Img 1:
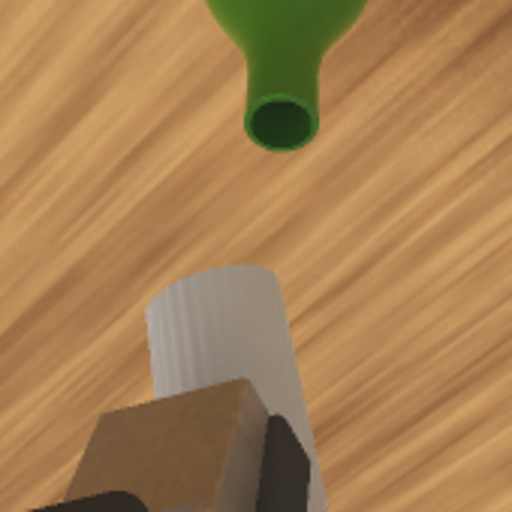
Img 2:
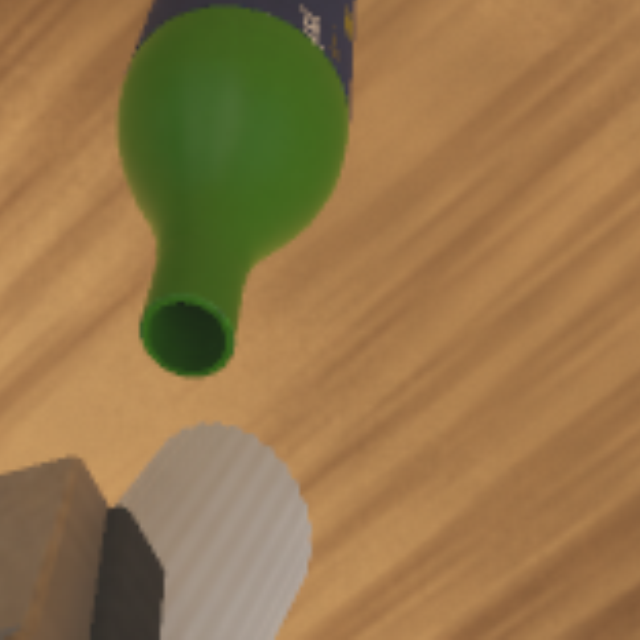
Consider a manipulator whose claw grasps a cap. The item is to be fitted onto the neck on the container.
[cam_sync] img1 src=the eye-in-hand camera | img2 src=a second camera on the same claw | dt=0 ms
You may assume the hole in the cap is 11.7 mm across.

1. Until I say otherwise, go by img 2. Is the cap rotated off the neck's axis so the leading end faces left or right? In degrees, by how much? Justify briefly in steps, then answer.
Leading end at (227, 517)
10 mm back along its center line: (183, 585)
If it were straight, that would be at (211, 626)
The difference has a component of 34.9 px left
At about 12.64 px/mm, that's 34.9 / 12.64 = 2.8 mm
Its tail end leans asin(2.8 / 10) = 16° that way, so its leading end points right
Answer: Right, 16°

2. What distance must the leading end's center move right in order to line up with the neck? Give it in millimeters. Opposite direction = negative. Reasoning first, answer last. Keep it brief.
Leading end at (227, 517), neck at (186, 337)
Gap along the axis ≈ 23.8 mm
Pushed straight on, it lands at (255, 320)
Its miss has a component of 64.7 px right
Scale that way ≈ 9.43 px/mm
Offset = 64.7 / 9.43 = 6.9 mm
Answer: -6.9

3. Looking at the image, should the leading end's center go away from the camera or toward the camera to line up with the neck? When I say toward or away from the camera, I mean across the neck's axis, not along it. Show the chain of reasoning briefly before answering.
Img 2: leading end at (227, 517), neck at (186, 337)
Img 1: leading end at (213, 298), neck at (281, 124)
Let g be the gap along the axis, d the offset away from img 2's camera, and s the offset to the right in img 2
s ≈ 6.9 mm
In img 2 it looks 12.5 mm out along the axis: 0.67 g + 0.75 d - 0.03 s = 12.5
In img 1 it looks 19.1 mm out along the axis: 0.69 g - 0.72 d - 0.06 s = 19.1
Solving: g = 23.8 mm, d = -4.3 mm
Answer: Away

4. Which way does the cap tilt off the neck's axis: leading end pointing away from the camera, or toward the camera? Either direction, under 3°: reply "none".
Away
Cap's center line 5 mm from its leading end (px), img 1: (221, 344)
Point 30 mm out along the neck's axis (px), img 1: (274, 328)
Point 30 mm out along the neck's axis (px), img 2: (131, 598)
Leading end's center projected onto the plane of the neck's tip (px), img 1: (229, 143)

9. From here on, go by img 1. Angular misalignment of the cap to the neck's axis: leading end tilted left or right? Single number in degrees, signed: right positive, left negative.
-15

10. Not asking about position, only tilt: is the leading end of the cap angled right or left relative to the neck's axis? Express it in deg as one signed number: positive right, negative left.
-15

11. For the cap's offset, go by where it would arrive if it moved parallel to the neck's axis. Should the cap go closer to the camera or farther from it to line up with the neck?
Closer
